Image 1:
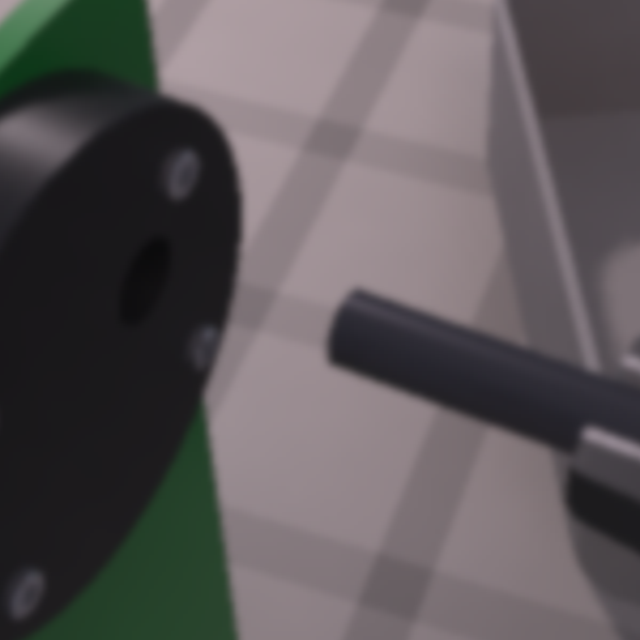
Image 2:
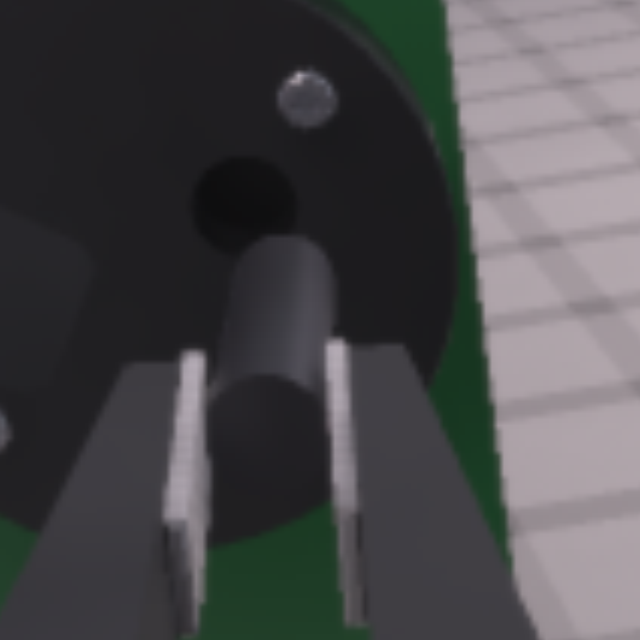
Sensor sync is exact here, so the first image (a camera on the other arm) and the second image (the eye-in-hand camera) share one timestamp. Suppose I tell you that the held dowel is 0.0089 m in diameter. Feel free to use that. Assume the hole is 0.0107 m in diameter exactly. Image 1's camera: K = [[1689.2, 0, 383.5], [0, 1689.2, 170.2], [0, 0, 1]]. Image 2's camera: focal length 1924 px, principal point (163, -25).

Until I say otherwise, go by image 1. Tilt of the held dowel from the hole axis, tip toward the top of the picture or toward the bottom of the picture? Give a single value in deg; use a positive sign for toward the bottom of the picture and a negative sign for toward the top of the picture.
+1
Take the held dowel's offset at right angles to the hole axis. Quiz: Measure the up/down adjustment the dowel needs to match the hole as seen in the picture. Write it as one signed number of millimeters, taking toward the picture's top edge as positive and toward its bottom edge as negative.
-3.5 mm
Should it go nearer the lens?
Yes
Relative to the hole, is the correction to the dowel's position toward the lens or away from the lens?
Toward the lens
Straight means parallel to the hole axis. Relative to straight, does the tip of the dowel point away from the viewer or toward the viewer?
away
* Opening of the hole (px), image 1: (145, 281)
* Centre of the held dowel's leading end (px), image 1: (346, 327)
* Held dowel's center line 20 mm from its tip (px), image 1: (514, 388)
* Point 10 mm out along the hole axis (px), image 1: (223, 312)
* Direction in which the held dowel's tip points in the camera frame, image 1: [-0.88, -0.28, 0.39]
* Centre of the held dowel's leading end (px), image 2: (283, 283)
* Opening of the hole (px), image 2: (244, 207)
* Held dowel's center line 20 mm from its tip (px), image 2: (275, 357)
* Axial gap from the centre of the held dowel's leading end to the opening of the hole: 23.2 mm
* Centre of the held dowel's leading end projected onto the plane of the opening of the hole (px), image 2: (283, 198)
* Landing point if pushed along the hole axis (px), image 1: (164, 255)
